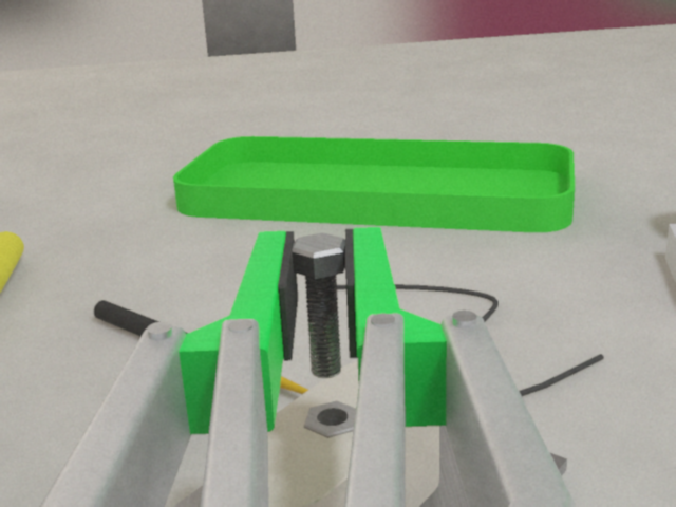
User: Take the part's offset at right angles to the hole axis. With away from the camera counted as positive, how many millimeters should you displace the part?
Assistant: 11.3 mm
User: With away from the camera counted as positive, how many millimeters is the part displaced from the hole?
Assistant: -11.3 mm
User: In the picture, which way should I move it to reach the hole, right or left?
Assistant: right
